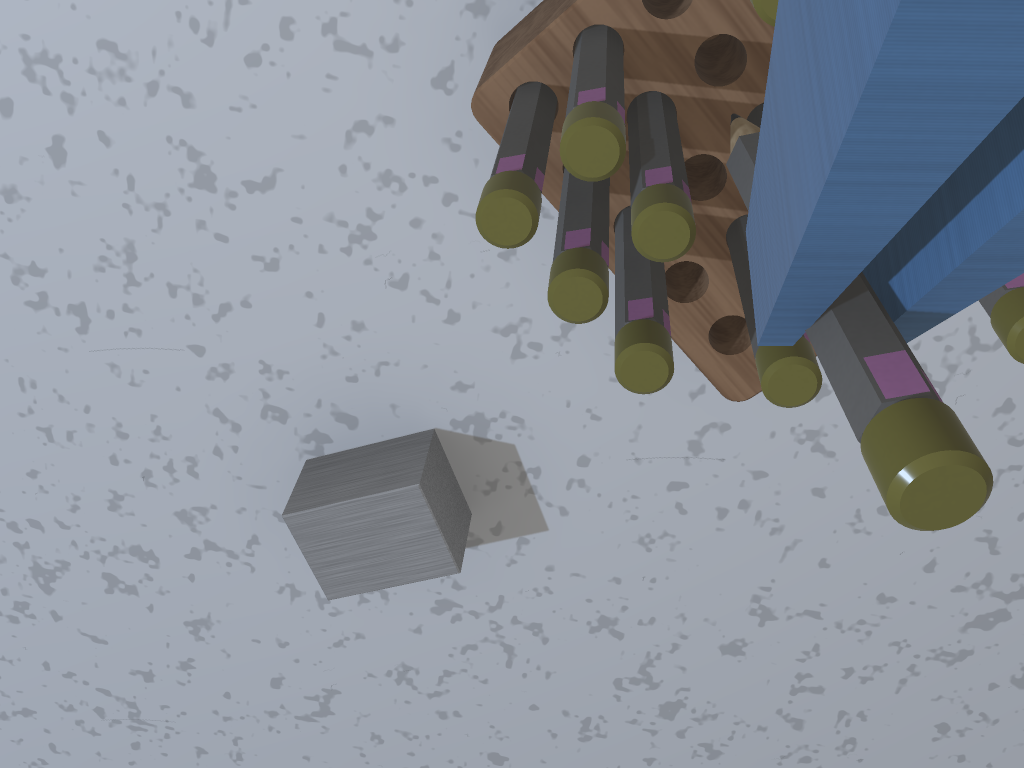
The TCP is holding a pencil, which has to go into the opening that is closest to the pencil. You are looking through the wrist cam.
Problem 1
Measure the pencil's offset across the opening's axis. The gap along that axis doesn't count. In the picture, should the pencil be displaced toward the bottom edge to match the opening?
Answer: No
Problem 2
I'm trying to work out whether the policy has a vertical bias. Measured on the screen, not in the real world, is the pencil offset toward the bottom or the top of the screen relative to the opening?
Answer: Bottom
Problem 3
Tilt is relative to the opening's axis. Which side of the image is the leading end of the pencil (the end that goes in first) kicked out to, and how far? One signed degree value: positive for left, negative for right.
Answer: 6°
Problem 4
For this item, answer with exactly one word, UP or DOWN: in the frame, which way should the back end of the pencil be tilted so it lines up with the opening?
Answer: UP
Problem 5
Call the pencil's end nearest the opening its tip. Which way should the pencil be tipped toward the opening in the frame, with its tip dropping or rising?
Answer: dropping
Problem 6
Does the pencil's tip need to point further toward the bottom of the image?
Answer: Yes
